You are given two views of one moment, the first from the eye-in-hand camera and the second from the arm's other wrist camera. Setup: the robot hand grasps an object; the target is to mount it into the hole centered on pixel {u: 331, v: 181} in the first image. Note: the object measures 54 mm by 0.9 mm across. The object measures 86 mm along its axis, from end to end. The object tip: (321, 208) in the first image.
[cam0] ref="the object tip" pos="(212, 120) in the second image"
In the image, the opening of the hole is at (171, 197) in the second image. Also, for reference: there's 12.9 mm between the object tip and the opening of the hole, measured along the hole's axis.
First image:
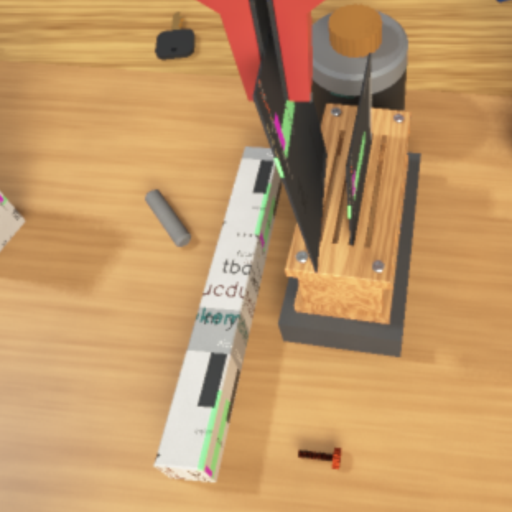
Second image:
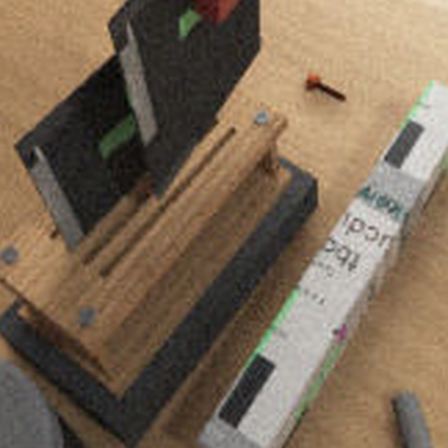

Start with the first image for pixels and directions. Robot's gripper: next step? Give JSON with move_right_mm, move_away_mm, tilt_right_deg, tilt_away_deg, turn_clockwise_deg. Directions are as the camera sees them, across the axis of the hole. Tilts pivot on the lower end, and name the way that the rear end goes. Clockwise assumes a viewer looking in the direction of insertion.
{"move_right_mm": 5.1, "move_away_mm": 19.9, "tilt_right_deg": 6, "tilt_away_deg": -5, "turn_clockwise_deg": 8}

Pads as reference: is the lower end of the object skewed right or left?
right
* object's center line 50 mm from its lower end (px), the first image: (294, 118)
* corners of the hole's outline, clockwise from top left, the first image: (340, 130), (345, 130), (321, 241), (315, 241)
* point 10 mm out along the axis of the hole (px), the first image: (330, 168)
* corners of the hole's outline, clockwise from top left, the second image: (230, 127), (236, 130), (104, 279), (98, 274)
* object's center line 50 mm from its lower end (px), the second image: (201, 24)
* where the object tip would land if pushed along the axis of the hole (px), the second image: (216, 144)
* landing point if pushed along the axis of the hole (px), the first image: (324, 225)

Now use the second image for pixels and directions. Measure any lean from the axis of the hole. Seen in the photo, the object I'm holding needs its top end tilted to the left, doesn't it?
Yes

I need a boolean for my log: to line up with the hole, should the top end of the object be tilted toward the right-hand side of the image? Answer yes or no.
no
